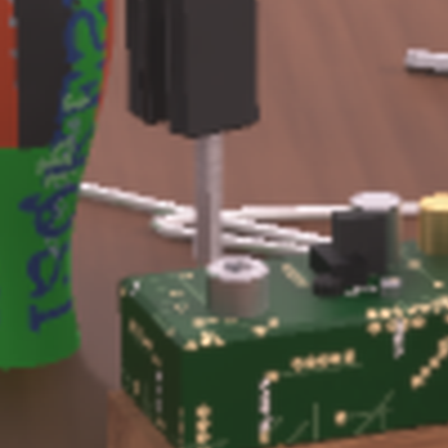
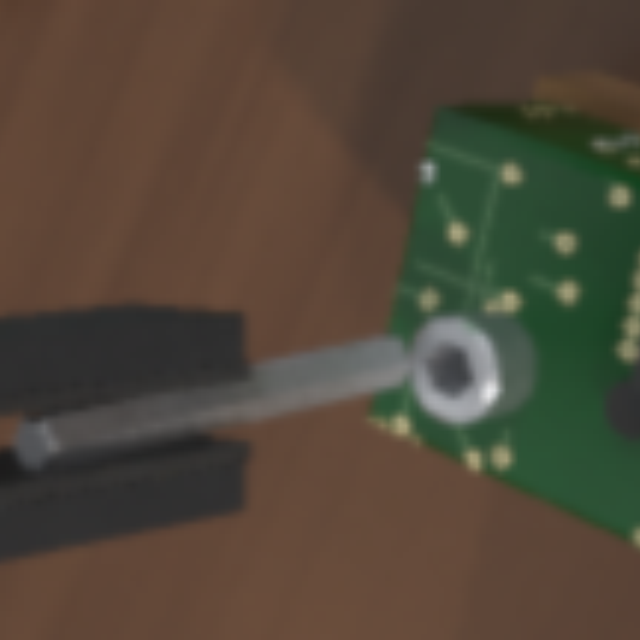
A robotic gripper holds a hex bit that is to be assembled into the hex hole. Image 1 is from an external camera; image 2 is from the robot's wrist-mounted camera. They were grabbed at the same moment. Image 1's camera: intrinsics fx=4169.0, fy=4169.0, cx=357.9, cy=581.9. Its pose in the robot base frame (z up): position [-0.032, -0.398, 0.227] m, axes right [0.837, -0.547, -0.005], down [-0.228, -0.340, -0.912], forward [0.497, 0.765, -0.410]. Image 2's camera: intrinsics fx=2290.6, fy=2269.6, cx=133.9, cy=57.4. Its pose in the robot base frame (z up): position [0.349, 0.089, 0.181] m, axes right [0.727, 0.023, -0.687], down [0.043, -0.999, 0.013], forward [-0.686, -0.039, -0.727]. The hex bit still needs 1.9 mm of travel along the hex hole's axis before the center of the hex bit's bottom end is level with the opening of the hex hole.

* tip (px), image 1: [209, 258]
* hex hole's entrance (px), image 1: [237, 266]
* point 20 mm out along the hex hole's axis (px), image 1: [234, 125]
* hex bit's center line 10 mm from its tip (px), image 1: [208, 188]
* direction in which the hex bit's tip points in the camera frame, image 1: [-0.01, 0.90, 0.44]
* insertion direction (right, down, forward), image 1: [0.00, 0.91, 0.41]
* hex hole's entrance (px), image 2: [449, 370]
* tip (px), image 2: [392, 359]
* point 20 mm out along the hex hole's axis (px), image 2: [285, 401]
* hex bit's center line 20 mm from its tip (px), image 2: [222, 399]
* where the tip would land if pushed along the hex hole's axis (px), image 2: [406, 357]
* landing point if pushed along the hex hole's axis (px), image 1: [209, 271]
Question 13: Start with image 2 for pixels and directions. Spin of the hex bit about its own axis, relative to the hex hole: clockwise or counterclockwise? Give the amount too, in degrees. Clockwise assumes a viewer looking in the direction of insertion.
Hard to tell from this view: probably between 8° counterclockwise and 41° counterclockwise. I'd look again from closer, or from another side.
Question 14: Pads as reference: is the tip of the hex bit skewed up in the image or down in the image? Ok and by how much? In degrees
3° up
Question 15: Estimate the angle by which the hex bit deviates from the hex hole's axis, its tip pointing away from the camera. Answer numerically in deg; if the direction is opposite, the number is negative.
-1
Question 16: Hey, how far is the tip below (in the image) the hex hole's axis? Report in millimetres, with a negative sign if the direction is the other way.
-1.6
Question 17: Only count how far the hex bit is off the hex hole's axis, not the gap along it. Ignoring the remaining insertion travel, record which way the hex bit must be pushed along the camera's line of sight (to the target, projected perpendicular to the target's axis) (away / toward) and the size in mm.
Toward, 3.8 mm
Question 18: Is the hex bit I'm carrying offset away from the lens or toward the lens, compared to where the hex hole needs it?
It's offset away from the lens.
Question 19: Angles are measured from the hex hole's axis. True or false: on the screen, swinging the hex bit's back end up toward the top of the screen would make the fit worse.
False
